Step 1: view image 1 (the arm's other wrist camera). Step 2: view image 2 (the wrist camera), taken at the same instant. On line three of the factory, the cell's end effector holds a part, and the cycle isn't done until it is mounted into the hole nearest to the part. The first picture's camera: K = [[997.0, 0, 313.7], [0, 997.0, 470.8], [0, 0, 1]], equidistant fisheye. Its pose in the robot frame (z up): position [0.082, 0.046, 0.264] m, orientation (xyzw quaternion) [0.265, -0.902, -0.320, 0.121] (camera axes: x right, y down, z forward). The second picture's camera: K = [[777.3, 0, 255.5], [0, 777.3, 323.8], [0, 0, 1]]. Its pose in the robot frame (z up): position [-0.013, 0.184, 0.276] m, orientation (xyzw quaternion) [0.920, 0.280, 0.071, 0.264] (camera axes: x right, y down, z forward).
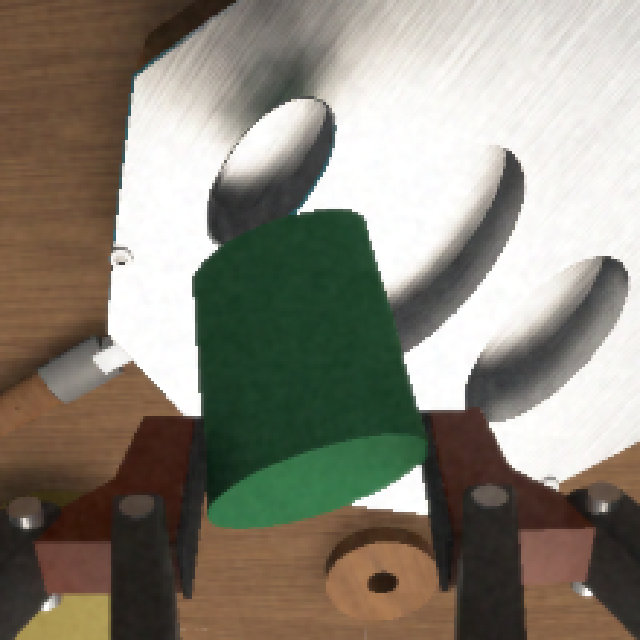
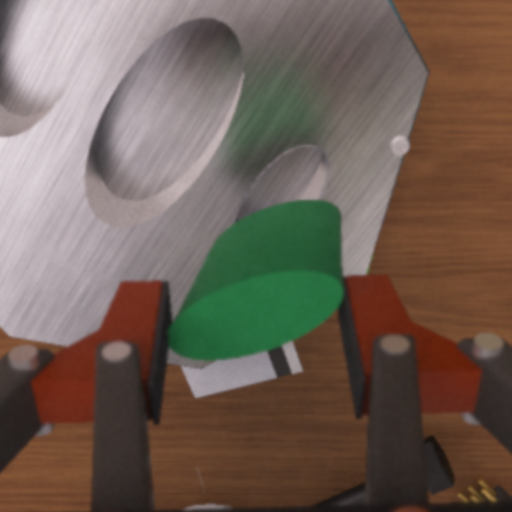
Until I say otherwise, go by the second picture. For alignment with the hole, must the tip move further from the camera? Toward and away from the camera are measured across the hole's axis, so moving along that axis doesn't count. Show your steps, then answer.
The second picture: tip at x=274, y=234, hole at x=278, y=204
The first picture: tip at x=277, y=252, hole at x=269, y=176
Let g be the gap along the axis, d the offset away from the second picture's camera, and s the offset to the right in the second picture
s ≈ -1.2 mm
In the second picture it looks 7.4 mm out along the axis: 0.39 g + 0.92 d + 0.01 s = 7.4
In the first picture it looks 14.2 mm out along the axis: 0.39 g - 0.92 d + 0.02 s = 14.2
Solving: g = 27.7 mm, d = -3.7 mm
Final answer: yes

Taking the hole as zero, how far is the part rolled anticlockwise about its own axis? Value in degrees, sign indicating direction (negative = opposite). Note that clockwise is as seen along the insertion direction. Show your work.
Across its tip, its midline runs from x=213, y=257 to x=338, y=212
Matched to the hole, that would run from x=237, y=286 to x=314, y=180
So it's rolled about 34° clockwise
Final answer: -34

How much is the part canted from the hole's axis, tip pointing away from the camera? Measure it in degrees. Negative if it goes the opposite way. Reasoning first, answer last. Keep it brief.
If it were straight, the part would be seen about 25° from end-on
It's seen about 16° from end-on
Its tail end leans 25 - 16 = 9° nearer to the camera, so its tip points further from the camera
Final answer: 9

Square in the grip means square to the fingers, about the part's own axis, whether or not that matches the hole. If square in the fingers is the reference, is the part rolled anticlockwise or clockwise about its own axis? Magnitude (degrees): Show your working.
Across its tip, its midline runs from x=213, y=257 to x=338, y=212
Square in the fingers, that would run from x=208, y=234 to x=342, y=235
So it's rolled about 20° anticlockwise
Final answer: 20° anticlockwise

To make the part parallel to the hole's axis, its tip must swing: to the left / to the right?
left
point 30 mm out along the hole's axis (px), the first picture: x=270, y=241
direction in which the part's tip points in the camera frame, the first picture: [-0.13, -0.75, 0.64]
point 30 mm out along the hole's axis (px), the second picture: x=279, y=252
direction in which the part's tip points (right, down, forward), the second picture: [0.09, -0.38, 0.92]
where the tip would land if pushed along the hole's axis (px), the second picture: x=274, y=192
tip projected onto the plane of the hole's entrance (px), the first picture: x=275, y=192
